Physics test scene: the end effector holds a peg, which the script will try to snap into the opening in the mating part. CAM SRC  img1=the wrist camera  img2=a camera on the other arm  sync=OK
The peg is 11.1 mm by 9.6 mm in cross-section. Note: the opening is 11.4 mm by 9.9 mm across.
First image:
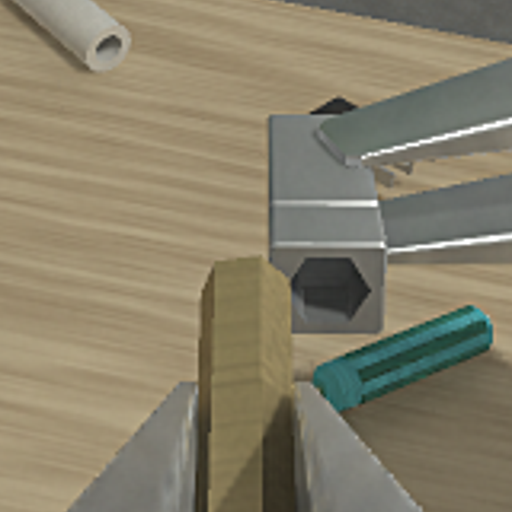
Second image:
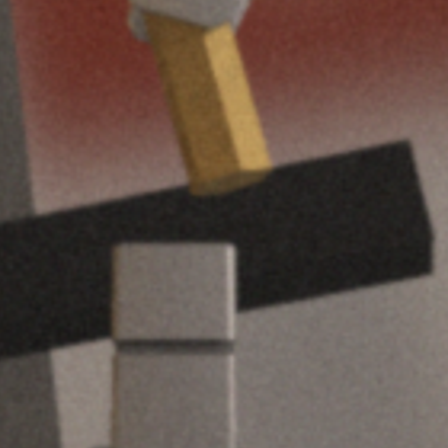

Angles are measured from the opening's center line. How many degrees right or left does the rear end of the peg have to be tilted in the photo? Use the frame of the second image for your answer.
15° right.
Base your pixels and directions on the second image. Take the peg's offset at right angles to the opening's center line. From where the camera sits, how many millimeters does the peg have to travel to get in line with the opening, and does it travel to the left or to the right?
7.1 mm, to the left
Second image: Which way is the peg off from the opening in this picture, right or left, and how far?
Right, 7.1 mm
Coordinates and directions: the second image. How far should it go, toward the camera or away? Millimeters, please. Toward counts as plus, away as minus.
+10.9 mm
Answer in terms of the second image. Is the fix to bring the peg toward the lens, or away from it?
Toward the lens, 10.9 mm.
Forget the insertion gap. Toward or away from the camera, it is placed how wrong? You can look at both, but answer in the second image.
Too far away from the camera
